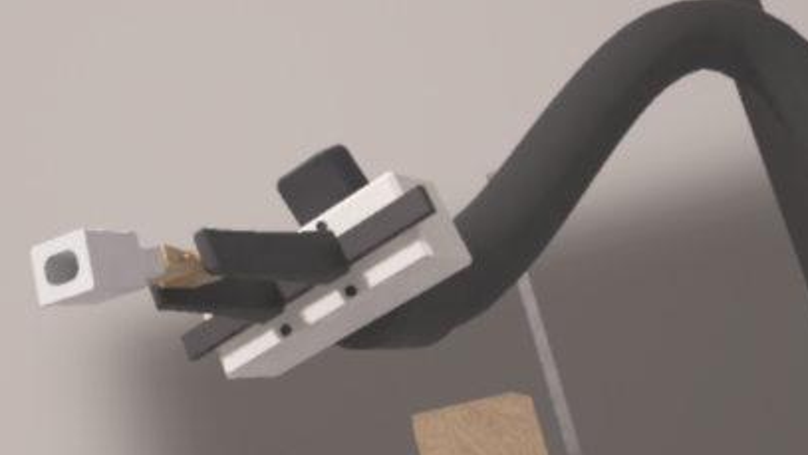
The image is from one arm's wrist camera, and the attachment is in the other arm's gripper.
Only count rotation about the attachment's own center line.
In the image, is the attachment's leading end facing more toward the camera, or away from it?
toward

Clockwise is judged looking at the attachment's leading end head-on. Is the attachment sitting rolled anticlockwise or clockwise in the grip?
clockwise
